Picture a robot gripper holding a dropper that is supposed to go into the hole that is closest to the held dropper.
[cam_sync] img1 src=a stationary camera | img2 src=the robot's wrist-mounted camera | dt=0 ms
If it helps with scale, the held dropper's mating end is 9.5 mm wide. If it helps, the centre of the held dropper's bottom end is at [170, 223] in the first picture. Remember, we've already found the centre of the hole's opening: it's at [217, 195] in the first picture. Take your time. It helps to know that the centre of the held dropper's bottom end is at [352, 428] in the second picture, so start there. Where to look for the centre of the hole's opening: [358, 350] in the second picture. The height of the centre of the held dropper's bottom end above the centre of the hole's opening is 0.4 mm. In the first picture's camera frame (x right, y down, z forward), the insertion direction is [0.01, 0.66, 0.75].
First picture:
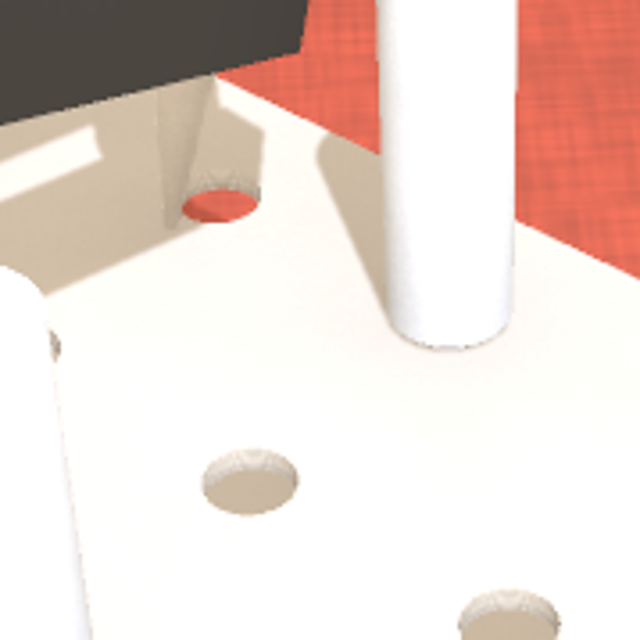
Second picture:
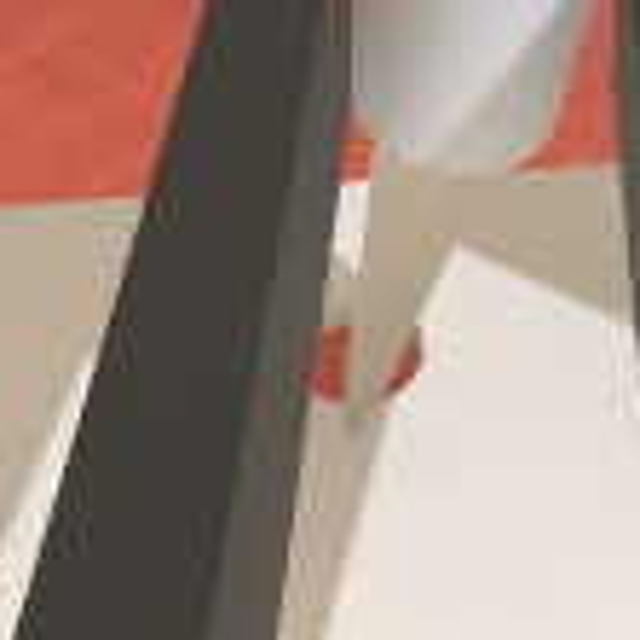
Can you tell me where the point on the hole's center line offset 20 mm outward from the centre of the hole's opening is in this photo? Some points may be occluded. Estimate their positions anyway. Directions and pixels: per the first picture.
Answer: [206, 58]
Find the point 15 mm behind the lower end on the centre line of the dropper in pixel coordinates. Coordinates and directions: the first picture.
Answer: [178, 136]
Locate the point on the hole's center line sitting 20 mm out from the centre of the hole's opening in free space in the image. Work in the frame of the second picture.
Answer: [348, 176]
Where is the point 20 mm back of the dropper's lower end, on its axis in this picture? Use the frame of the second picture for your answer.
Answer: [401, 260]
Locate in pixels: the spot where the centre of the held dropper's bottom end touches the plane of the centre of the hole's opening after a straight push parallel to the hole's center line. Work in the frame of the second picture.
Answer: [352, 431]
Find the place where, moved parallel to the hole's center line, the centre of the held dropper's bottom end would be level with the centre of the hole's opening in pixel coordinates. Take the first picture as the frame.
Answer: [170, 225]
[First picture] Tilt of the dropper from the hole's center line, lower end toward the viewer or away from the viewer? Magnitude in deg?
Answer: 10.3° away
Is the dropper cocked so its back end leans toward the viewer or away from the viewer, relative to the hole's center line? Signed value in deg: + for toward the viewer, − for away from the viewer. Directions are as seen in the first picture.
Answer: +10.3
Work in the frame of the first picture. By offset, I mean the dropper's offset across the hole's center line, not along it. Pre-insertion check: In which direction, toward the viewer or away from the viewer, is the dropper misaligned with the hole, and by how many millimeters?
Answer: Toward the viewer, 5.1 mm
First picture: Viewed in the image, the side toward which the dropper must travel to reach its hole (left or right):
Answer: Right
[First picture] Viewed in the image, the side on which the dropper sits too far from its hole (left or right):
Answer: Left
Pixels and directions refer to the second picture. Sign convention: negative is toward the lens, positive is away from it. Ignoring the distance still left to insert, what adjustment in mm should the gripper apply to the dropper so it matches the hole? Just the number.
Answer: 7.9
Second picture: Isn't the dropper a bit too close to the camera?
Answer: Yes
